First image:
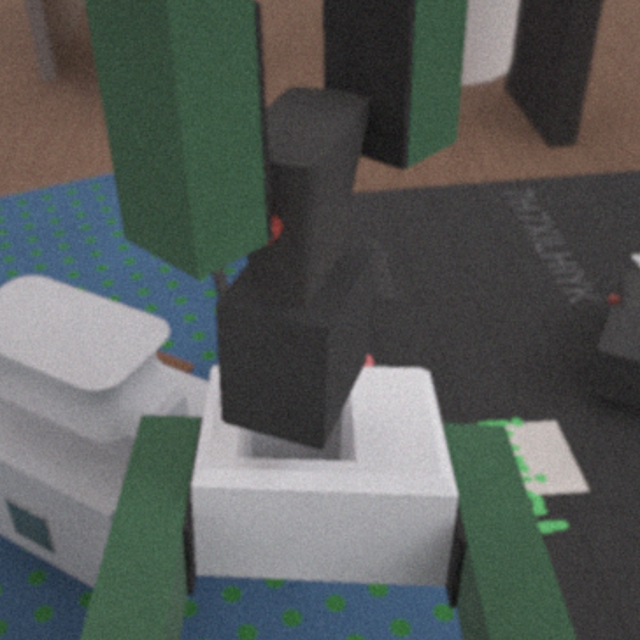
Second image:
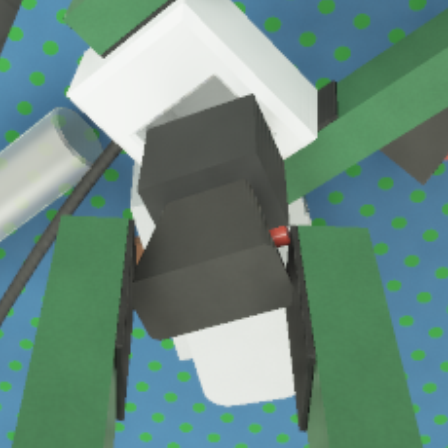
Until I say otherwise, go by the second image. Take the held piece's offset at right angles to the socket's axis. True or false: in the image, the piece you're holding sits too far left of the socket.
False

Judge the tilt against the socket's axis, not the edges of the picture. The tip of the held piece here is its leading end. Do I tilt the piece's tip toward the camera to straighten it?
Yes.

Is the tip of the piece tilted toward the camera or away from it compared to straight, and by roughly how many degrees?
Away from the camera, 4°

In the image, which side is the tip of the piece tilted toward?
Left

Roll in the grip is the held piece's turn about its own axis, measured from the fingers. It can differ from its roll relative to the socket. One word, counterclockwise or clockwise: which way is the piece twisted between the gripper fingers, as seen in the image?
counterclockwise

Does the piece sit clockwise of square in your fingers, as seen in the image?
No

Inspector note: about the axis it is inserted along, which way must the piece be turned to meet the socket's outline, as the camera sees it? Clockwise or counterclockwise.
counterclockwise

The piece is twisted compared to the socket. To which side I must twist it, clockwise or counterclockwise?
Counterclockwise

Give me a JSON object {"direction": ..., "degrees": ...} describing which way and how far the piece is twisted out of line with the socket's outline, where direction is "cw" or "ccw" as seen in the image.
{"direction": "cw", "degrees": 20}

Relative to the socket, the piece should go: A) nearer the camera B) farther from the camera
B

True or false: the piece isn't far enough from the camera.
True
